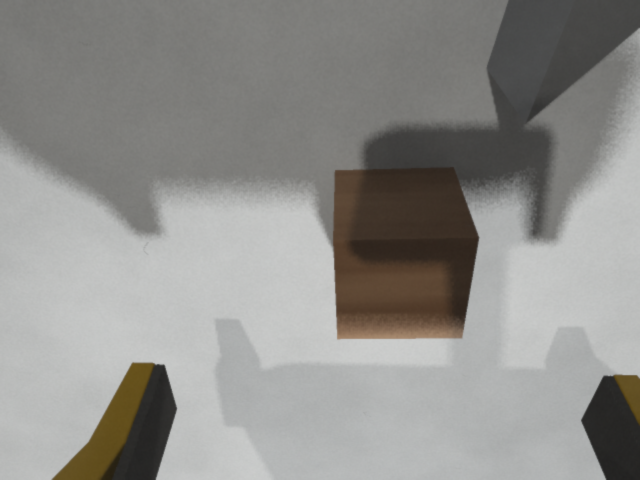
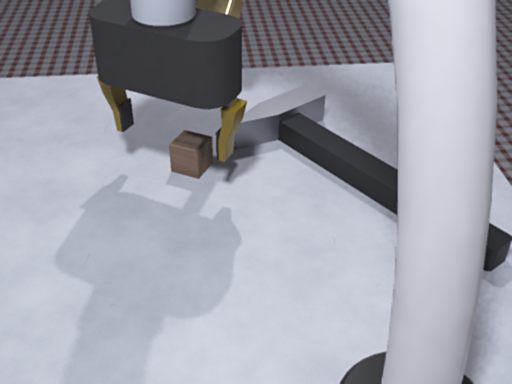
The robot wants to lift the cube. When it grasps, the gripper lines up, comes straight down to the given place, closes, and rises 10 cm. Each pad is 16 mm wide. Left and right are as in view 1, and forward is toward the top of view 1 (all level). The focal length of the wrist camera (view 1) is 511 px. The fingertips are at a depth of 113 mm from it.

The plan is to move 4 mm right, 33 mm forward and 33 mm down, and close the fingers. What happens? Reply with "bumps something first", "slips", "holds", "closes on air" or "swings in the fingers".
holds
